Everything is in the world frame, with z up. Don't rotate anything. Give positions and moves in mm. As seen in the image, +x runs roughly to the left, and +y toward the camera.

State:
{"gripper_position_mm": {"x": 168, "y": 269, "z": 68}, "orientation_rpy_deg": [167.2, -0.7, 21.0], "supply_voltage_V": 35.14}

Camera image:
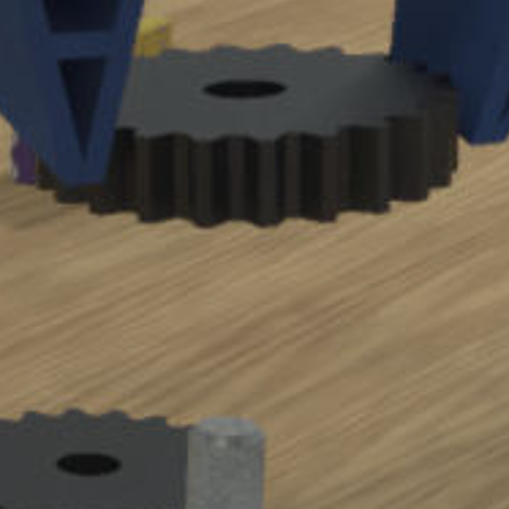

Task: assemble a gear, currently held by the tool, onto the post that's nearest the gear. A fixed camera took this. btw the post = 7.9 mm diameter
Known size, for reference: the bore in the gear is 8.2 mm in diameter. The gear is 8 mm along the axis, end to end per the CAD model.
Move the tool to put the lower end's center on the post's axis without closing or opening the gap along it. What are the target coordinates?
{"x": 169, "y": 268, "z": 68}
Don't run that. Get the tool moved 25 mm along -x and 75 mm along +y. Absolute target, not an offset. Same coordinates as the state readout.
{"x": 143, "y": 344, "z": 68}
